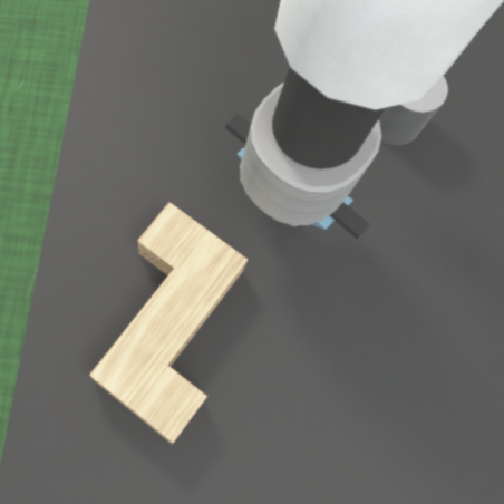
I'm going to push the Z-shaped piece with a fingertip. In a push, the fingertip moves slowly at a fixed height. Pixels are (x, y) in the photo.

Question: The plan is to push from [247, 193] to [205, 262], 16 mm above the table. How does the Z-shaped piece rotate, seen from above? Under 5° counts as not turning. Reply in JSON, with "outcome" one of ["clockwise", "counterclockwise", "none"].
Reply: {"outcome": "none"}

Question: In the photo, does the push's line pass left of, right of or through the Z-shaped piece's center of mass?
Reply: Through it

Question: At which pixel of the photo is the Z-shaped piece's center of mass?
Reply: [170, 320]

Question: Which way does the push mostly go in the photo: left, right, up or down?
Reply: down
